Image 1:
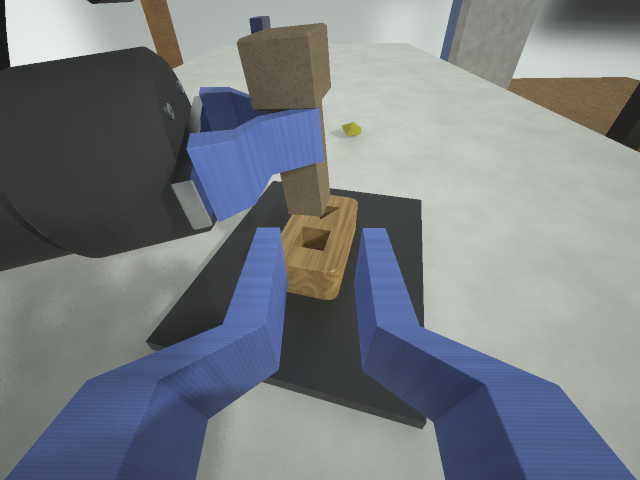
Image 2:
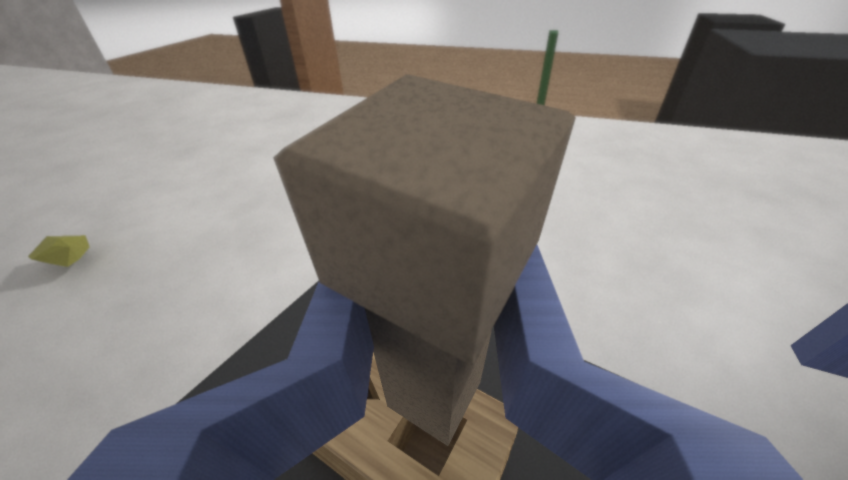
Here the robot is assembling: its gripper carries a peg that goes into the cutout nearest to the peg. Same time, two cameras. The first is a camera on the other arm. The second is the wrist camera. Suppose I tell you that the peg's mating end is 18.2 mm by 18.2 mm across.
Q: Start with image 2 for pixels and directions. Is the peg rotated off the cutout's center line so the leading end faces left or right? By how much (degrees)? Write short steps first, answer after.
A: Leading end at (434, 394)
50 mm back along its center line: (435, 277)
If it were straight, that would be at (433, 256)
The difference has a component of 0.6 px right
At about 5.76 px/mm, that's 0.6 / 5.76 = 0.1 mm
Its upper end leans asin(0.1 / 50) = 0° that way
=> 0°
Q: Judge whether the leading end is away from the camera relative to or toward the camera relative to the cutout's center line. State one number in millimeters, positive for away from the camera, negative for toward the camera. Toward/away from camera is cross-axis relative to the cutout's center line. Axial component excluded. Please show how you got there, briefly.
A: Image 2: leading end at (434, 394), cutout at (428, 430)
Image 1: leading end at (310, 204), cutout at (312, 238)
Let g be the gap along the axis, d the offset away from image 2's camera, and s the offset to the right in image 2
s ≈ 2.1 mm
In image 2 it looks 8.4 mm out along the axis: 0.38 g + 0.93 d - 0.02 s = 8.4
In image 1 it looks 17.8 mm out along the axis: 0.76 g + 0.17 d - 0.63 s = 17.8
Solving: g = 25.5 mm, d = -1.3 mm
=> -1.3
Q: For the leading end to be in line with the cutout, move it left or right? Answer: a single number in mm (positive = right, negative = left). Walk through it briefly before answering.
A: Leading end at (434, 394), cutout at (428, 430)
Gap along the axis ≈ 25.7 mm
Pushed straight in, it lands at (435, 434)
Its miss has a component of 6.8 px right
Scale that way ≈ 3.16 px/mm
Offset = 6.8 / 3.16 = 2.2 mm
=> -2.2
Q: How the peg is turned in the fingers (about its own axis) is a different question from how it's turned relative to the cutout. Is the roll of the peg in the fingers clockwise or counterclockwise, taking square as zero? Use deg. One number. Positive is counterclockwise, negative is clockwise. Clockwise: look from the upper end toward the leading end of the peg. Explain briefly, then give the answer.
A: Across its leading end, its midline runs from (406, 377) to (465, 412)
Square in the fingers, that would run from (400, 393) to (468, 394)
So it's rolled about 30° clockwise
=> -30
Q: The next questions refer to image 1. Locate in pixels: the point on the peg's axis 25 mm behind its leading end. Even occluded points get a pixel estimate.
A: (303, 162)
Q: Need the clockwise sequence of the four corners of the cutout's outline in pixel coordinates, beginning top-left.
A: (302, 226), (330, 230), (323, 250), (292, 245)
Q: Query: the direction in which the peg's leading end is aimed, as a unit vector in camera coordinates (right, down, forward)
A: [0.11, 0.75, 0.65]
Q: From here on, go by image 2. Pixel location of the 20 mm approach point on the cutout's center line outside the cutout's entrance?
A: (427, 399)
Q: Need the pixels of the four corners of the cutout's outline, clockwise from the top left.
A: (419, 391), (467, 419), (438, 476), (387, 441)
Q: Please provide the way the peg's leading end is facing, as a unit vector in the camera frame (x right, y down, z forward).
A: [0.01, 0.70, 0.71]
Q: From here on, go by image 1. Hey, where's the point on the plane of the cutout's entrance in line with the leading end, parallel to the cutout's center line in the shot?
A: (311, 240)
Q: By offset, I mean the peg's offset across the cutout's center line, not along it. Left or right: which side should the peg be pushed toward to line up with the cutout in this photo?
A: right
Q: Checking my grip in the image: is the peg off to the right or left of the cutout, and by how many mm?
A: Left, 0.7 mm
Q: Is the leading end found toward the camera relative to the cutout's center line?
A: Yes
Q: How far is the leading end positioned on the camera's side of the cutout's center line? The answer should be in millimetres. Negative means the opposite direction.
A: 2.4
